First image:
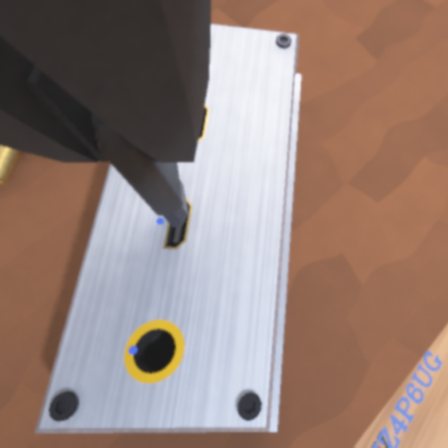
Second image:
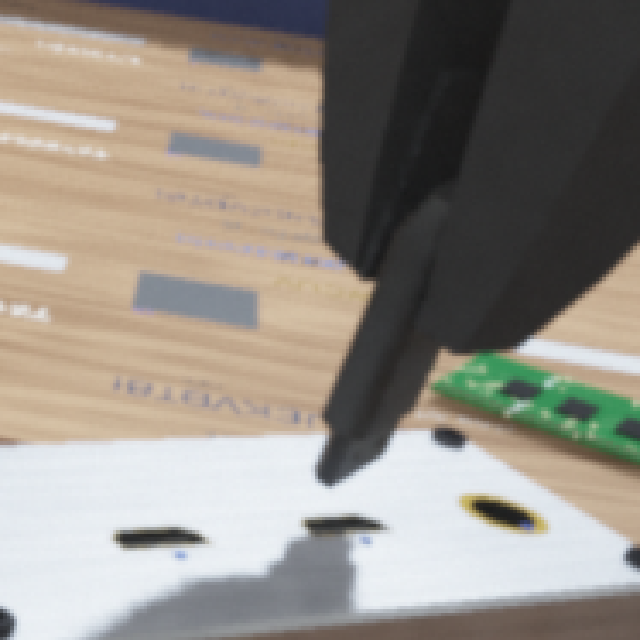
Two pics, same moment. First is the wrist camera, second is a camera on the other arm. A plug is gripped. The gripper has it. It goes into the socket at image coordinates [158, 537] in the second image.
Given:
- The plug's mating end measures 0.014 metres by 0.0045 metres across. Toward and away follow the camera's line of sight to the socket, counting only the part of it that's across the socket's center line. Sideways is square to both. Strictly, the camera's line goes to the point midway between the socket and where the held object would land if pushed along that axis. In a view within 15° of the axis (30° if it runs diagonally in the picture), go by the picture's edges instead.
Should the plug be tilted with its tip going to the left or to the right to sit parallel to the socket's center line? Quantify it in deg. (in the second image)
3° right

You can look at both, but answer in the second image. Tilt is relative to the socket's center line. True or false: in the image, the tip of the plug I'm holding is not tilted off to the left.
False

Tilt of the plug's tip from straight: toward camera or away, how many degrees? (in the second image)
Away, 14°

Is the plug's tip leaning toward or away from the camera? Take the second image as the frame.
It's leaning away from the camera.

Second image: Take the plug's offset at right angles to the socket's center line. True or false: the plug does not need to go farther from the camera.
True

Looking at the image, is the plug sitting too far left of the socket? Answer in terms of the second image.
No

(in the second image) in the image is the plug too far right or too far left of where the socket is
too far right

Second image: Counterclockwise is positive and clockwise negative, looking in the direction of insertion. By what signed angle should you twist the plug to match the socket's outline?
-19°

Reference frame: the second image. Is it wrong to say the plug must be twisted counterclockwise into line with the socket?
Yes
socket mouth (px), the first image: [197, 122]
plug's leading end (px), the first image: [178, 202]
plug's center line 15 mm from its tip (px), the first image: [158, 176]
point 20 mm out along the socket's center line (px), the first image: [190, 89]
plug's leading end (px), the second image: [344, 465]
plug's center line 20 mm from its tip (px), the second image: [395, 349]
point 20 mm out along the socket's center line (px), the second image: [197, 402]
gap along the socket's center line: 9 mm
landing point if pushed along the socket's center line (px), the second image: [324, 523]
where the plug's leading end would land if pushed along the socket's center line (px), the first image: [183, 212]
